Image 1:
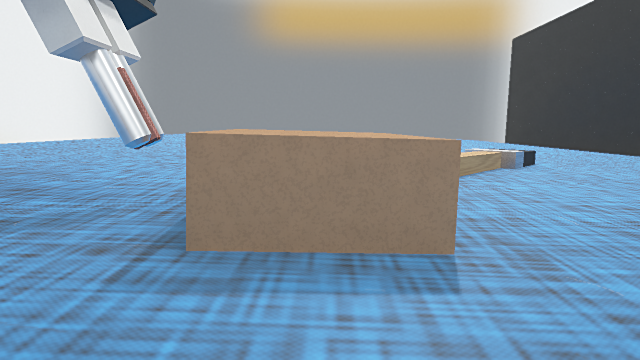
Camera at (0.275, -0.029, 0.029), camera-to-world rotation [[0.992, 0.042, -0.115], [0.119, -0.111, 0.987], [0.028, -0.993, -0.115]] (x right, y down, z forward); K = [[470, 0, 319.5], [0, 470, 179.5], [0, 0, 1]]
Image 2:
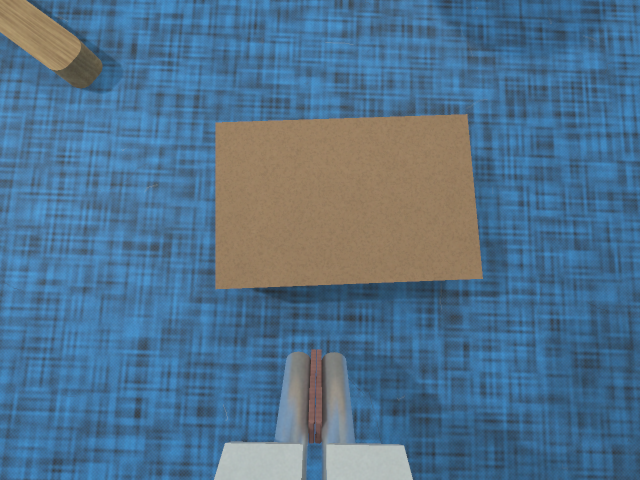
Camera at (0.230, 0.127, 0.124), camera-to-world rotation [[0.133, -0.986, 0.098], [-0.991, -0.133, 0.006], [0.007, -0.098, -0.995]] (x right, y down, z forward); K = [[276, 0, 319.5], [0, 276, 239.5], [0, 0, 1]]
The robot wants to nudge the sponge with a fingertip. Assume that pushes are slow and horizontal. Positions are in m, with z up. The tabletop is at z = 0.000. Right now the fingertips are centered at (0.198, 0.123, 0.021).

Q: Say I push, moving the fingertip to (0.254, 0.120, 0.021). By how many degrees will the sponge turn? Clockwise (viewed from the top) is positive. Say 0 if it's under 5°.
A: 0

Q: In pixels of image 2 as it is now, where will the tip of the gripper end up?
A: (344, 207)

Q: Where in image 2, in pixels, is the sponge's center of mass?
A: (342, 206)

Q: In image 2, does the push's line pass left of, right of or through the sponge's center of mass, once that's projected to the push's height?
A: Through it
